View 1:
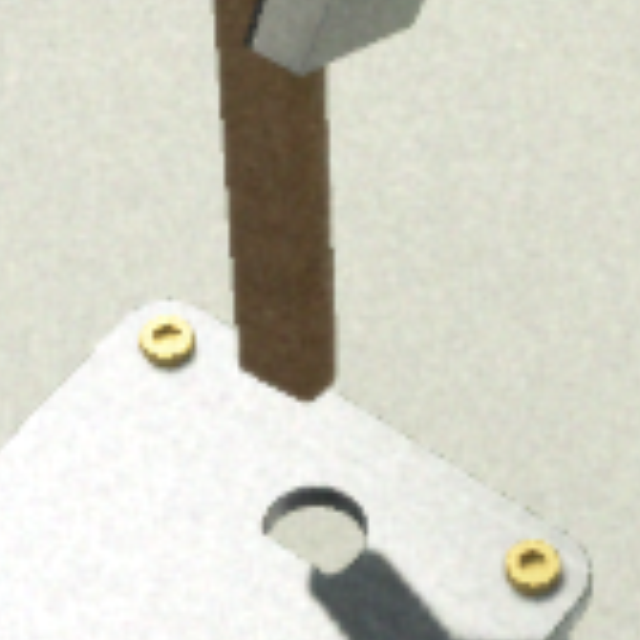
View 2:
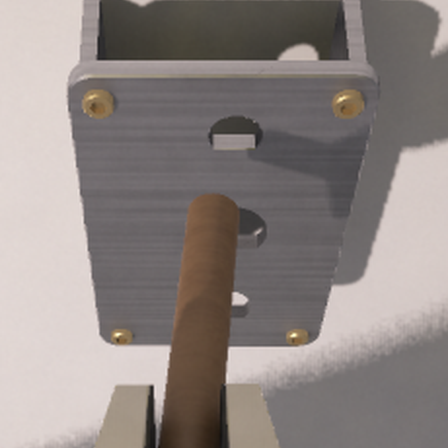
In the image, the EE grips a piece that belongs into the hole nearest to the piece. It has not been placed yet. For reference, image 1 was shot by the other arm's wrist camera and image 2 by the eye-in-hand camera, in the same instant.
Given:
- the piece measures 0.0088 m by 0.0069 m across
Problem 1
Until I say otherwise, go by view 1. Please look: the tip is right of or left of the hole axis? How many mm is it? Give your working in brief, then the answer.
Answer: Tip at (287, 371), hole at (314, 530)
Gap along the axis ≈ 19.4 mm
Pushed straight in, it lands at (295, 488)
Its miss has a component of 16.4 px left
Scale that way ≈ 10.77 px/mm
Offset = 16.4 / 10.77 = 1.5 mm
So: 1.5 mm left

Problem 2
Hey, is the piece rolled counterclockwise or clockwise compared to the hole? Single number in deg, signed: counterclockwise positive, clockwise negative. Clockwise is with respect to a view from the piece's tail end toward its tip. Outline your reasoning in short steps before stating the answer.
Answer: Across its tip, its midline runs from (248, 351) to (327, 392)
Matched to the hole, that would run from (249, 350) to (327, 392)
So it's rolled about 1° counterclockwise
So: 1

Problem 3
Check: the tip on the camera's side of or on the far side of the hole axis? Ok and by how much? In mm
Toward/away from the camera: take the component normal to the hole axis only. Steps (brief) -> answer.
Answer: View 1: tip at (287, 371), hole at (314, 530)
View 2: tip at (213, 212), hole at (235, 137)
Let g be the gap along the axis, d the offset away from view 1's camera, and s the offset to the right in view 1
s ≈ -1.5 mm
In view 1 it looks 14.2 mm out along the axis: 0.52 g + 0.85 d = 14.2
In view 2 it looks 11.8 mm out along the axis: 0.72 g - 0.57 d - 0.41 s = 11.8
Solving: g = 19.4 mm, d = 4.9 mm
So: 4.9 mm to the far side

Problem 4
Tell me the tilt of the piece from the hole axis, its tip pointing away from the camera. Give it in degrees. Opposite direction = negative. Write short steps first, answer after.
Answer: Tip at (287, 371)
30 mm back along its center line: (274, 124)
If it were straight, that would be at (274, 164)
The difference has a component of 43.2 px away from the camera
At about 9.62 px/mm, that's 43.2 / 9.62 = 4.5 mm
Its tail end leans asin(4.5 / 30) = 9° that way, so its tip points towards the camera
So: -9
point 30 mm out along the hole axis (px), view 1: (304, 347)
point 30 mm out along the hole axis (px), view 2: (239, 273)
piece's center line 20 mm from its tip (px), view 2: (204, 301)
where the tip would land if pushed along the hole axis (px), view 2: (212, 126)
